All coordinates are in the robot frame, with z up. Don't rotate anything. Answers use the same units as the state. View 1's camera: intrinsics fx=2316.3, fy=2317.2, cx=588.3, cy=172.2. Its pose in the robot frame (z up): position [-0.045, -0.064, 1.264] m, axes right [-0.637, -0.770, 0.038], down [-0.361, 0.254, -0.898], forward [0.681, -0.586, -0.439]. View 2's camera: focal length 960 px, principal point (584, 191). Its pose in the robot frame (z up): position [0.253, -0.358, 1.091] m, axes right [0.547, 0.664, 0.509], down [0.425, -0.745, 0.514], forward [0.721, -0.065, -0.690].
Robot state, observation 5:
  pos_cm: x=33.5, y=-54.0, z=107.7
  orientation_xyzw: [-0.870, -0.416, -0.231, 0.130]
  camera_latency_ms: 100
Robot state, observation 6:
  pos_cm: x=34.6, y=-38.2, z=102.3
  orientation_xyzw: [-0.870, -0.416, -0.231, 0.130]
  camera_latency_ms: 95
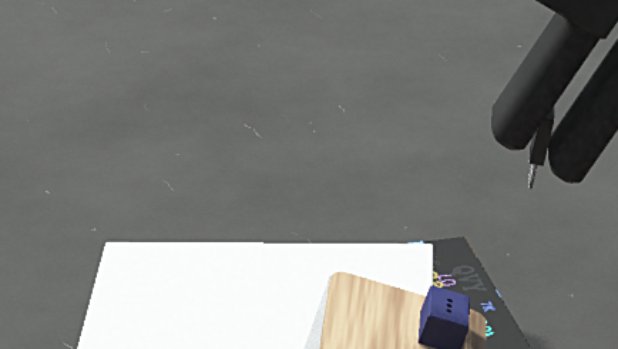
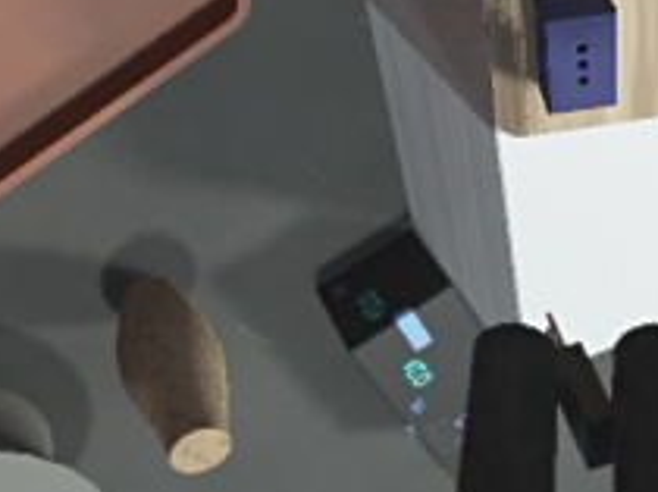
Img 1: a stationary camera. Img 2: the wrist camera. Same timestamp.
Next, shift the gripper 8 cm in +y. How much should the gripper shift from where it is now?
x=0.0, y=8.0, z=0.0

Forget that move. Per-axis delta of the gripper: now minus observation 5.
x=1.1, y=15.8, z=-5.4

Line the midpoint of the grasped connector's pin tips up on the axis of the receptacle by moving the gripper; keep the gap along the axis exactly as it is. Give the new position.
x=33.5, y=-36.0, z=102.6
